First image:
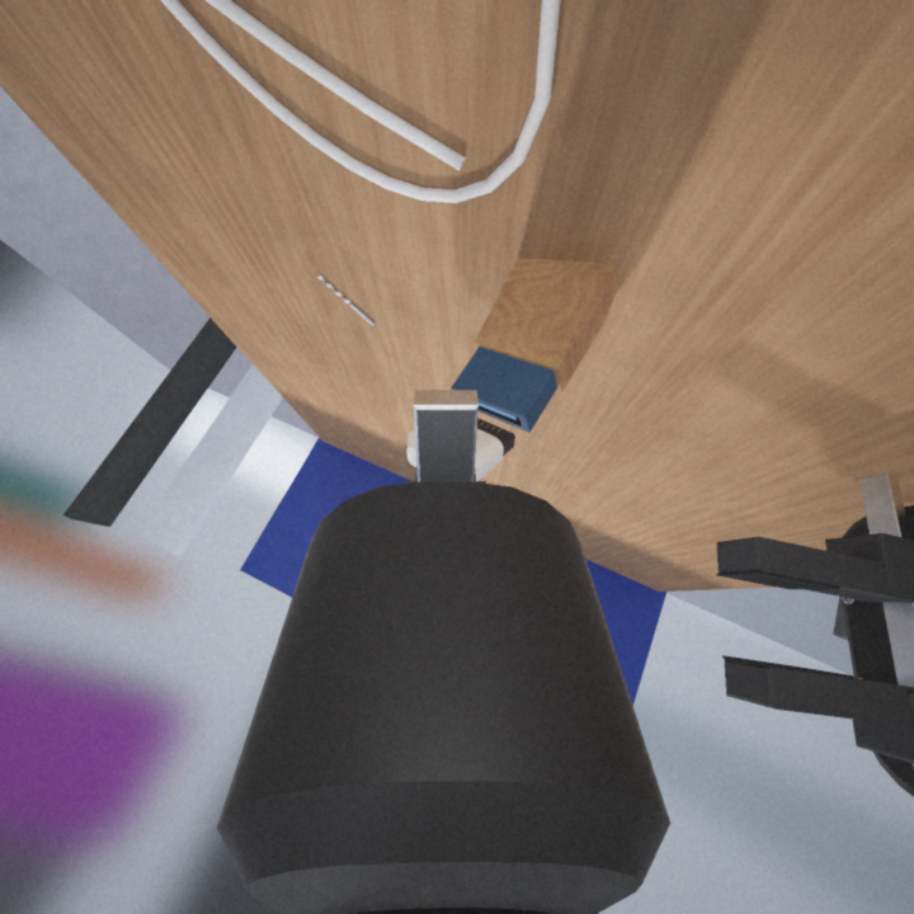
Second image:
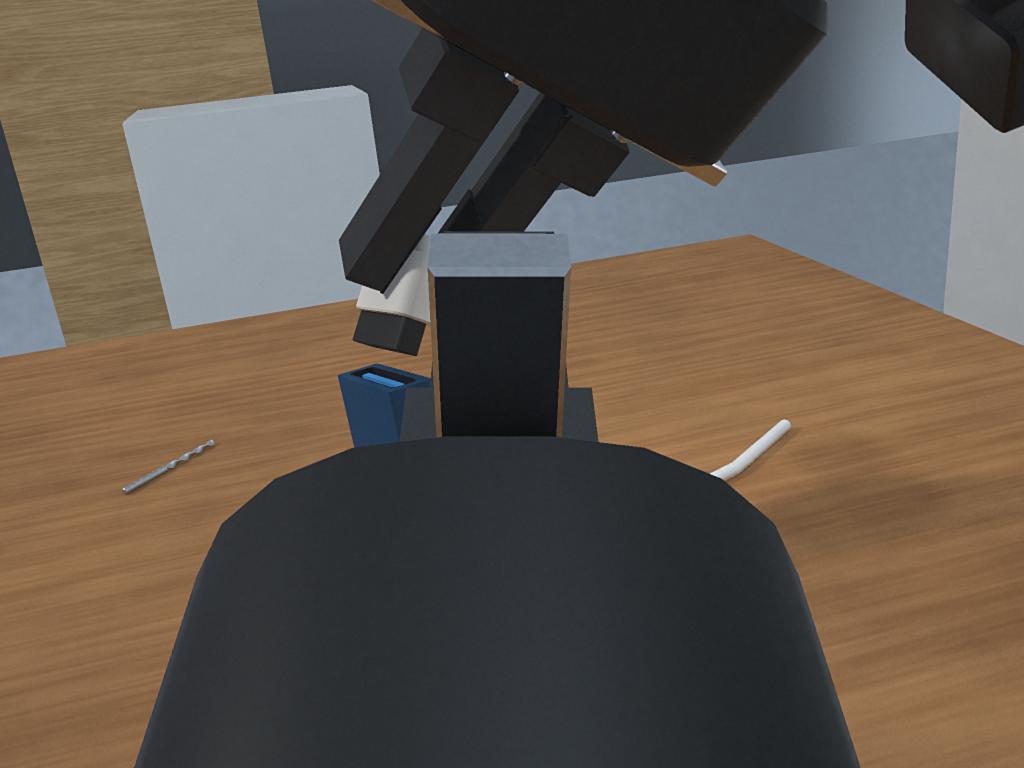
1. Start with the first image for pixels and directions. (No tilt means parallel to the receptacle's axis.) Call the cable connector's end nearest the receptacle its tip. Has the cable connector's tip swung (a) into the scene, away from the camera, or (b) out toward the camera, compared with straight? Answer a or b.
a

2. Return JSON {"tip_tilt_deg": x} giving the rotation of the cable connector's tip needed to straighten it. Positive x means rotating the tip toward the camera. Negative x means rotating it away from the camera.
{"tip_tilt_deg": 28}

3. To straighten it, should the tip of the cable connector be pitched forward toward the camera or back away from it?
The tip should be pitched forward toward the camera.

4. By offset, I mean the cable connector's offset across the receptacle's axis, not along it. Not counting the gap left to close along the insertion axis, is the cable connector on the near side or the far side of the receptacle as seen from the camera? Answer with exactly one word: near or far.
near

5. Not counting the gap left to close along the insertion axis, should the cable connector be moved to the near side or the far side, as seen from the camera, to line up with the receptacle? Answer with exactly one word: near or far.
far

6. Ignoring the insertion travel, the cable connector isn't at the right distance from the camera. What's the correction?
Move it farther from the camera.

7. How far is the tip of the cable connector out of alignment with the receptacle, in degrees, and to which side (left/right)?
15 degrees, right

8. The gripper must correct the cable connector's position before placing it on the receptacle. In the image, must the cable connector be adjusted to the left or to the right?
To the left
